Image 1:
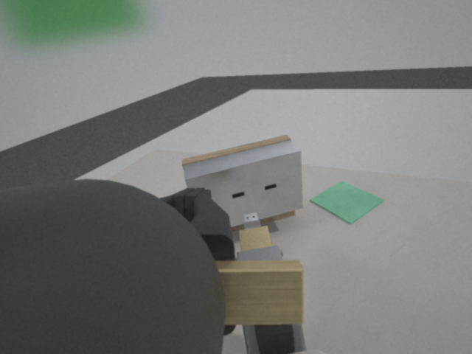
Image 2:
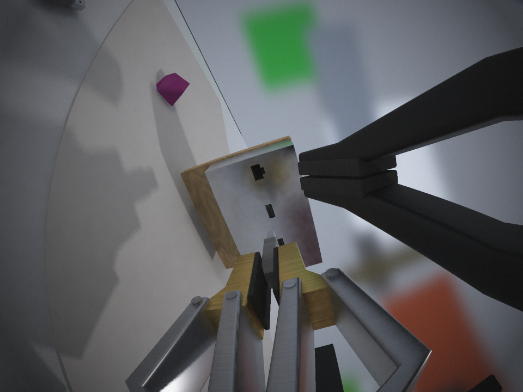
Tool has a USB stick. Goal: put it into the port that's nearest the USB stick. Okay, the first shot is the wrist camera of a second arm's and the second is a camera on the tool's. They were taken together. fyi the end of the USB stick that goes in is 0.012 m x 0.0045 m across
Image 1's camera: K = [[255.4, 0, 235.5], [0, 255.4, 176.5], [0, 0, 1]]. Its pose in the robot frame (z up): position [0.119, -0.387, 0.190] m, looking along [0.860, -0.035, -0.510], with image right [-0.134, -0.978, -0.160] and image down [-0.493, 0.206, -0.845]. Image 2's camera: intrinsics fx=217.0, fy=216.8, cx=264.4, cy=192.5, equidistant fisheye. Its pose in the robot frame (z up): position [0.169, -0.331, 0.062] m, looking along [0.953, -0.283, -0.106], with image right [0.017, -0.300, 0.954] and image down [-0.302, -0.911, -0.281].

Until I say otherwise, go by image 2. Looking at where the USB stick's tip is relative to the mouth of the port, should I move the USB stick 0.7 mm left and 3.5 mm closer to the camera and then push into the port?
Not yet. Swing the USB stick's rear end 2° right and 7° farther from the camera, pivoting on its tip. Then make that move, and slide it straight in.
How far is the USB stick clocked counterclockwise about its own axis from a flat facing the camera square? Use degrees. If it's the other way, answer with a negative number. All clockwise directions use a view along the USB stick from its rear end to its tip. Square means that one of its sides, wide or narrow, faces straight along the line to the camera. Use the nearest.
+18
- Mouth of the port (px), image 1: (238, 194)
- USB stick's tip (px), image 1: (250, 215)
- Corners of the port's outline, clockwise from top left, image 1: (231, 194), (243, 191), (244, 195), (232, 198)
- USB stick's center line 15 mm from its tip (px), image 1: (252, 226)
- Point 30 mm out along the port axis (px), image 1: (245, 212)
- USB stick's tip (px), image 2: (273, 238)
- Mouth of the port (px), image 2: (270, 211)
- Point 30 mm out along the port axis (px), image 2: (271, 230)
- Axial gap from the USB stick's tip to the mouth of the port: 34.5 mm
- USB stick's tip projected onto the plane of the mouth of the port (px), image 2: (271, 215)
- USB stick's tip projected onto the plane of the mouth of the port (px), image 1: (241, 194)
